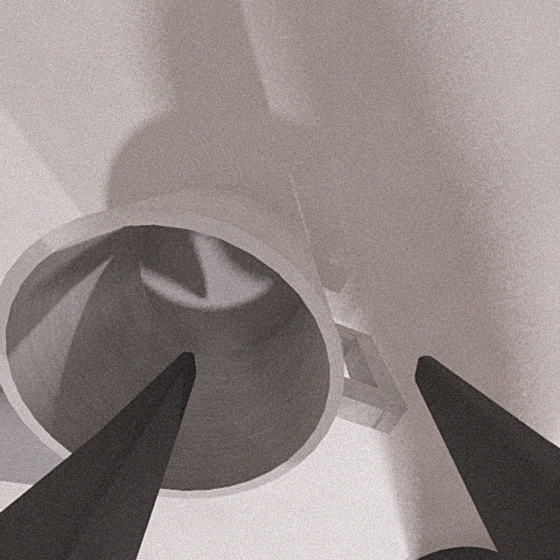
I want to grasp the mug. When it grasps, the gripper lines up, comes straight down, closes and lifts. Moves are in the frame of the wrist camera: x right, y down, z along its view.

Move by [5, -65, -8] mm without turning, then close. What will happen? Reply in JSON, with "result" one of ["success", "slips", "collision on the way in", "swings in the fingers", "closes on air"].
{"result": "collision on the way in"}

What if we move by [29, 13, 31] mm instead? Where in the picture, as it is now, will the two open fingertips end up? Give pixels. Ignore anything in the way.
[275, 372] and [448, 374]

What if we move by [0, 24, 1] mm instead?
[196, 425] and [414, 429]

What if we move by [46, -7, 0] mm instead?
[318, 344] and [539, 347]

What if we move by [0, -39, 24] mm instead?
[210, 261] and [392, 264]

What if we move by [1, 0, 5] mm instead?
[201, 360] and [413, 364]

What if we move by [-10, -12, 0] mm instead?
[167, 331] and [388, 334]

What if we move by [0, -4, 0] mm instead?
[194, 353] and [415, 356]
